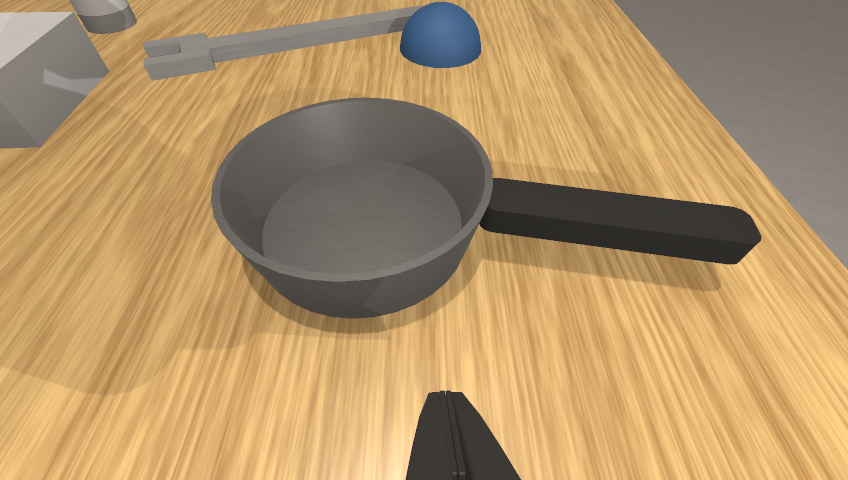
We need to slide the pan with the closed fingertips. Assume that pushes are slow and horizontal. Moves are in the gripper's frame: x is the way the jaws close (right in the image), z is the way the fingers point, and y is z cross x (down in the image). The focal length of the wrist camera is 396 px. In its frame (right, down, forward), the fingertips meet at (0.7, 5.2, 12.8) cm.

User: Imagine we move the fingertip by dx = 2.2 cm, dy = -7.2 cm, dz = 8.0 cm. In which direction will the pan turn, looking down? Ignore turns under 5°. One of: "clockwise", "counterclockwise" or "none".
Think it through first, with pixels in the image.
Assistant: The push goes from (444, 399) to (475, 179).
In the image, it goes mostly up.
The center of mass is at (380, 210). Projected to the push's height, it's at (379, 193).
The push's line passes right of the center of mass.
Pushing up, right of the center of mass, turns it counterclockwise.
Answer: counterclockwise

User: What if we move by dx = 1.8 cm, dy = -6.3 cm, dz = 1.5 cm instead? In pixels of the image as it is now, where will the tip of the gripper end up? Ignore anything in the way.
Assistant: (494, 202)

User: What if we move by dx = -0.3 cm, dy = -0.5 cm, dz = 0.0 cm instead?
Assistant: (435, 385)

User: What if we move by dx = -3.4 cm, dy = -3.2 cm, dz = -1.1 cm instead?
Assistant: (328, 316)

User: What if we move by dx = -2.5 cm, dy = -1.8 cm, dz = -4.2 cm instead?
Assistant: (343, 424)

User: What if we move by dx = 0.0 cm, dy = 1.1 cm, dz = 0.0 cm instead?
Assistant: (444, 429)

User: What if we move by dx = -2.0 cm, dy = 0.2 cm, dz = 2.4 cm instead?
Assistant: (387, 371)
